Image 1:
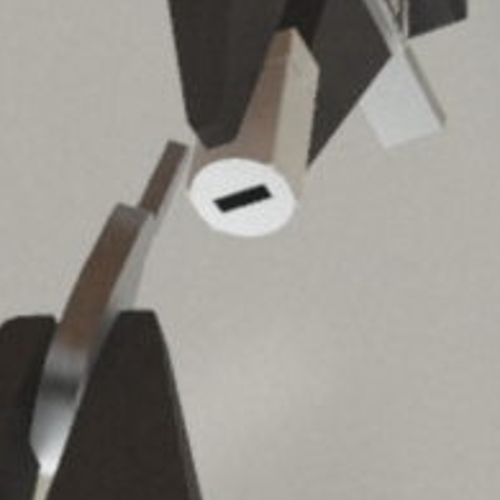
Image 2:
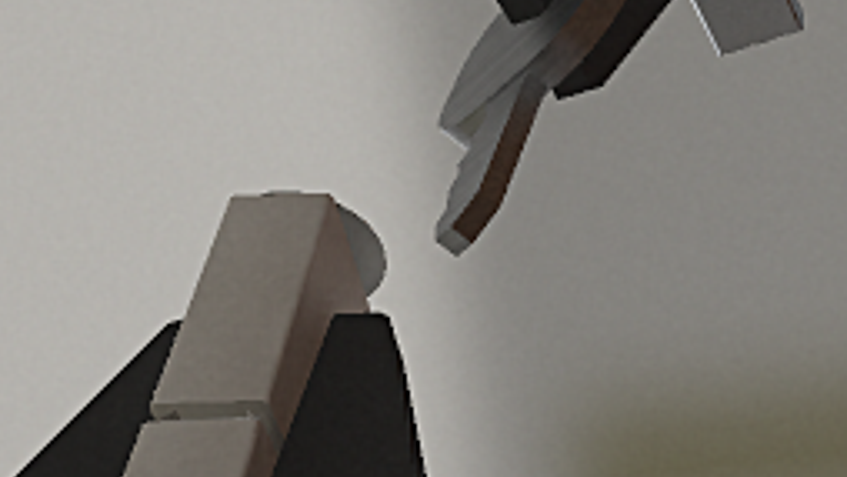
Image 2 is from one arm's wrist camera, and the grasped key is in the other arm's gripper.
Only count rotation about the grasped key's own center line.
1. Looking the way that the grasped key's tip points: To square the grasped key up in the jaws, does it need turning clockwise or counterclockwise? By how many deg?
Counterclockwise, 24 degrees
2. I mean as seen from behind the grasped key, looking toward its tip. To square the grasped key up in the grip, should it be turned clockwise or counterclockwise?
Counterclockwise
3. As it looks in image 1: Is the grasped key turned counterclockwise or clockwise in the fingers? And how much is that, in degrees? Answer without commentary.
Clockwise, 24 degrees
